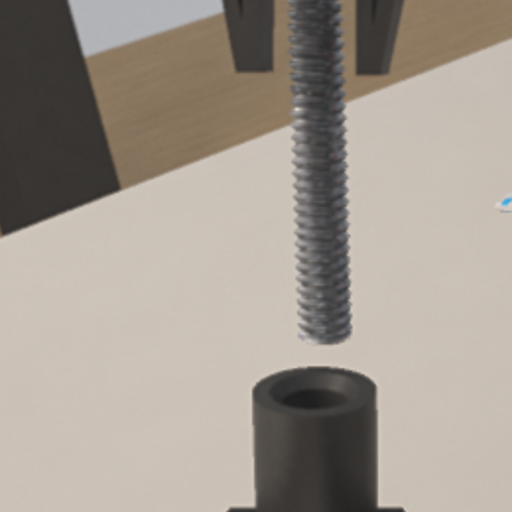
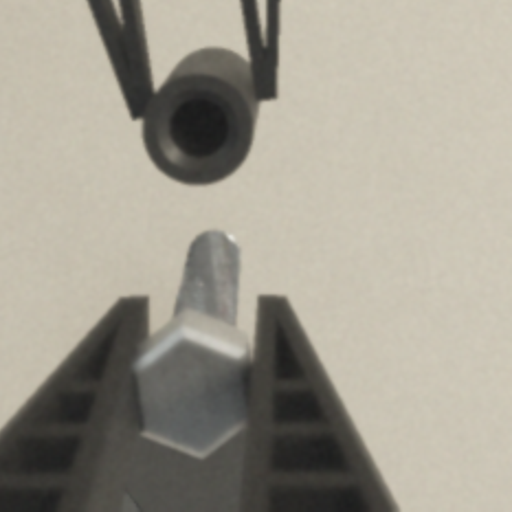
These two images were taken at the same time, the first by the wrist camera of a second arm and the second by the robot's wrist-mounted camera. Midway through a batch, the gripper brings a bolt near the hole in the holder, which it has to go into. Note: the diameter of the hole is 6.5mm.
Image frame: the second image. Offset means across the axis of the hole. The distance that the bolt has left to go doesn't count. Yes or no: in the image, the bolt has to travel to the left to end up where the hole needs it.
Yes
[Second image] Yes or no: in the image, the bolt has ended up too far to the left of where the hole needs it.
No
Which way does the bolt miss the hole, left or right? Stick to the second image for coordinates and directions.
right
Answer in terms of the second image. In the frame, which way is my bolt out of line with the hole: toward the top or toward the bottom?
bottom
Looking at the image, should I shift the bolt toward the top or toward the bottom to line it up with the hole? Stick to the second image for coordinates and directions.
Shift it toward the top of the image.
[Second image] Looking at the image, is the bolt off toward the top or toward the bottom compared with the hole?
It's off toward the bottom of the image.
